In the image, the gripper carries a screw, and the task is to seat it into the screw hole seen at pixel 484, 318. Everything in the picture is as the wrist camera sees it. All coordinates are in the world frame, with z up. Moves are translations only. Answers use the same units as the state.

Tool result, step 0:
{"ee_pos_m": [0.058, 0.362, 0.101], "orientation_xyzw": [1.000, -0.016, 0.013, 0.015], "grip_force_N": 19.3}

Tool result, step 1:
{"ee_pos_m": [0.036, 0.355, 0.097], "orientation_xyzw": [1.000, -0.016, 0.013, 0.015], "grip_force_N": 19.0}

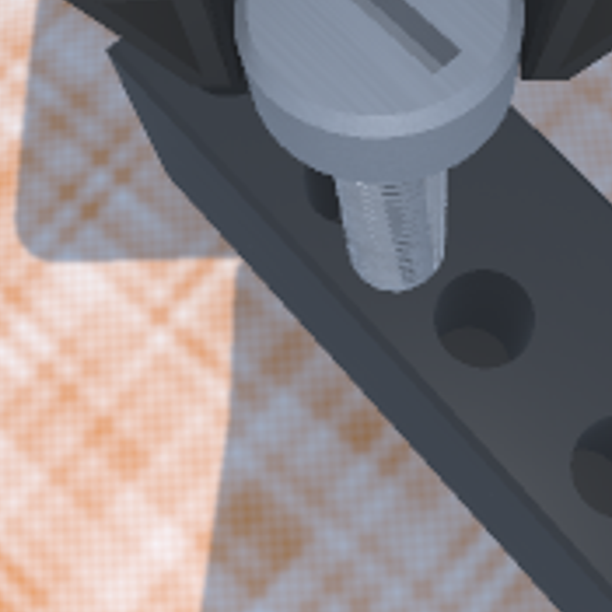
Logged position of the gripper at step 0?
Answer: [0.058, 0.362, 0.101]
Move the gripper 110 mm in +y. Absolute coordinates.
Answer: [0.036, 0.465, 0.097]
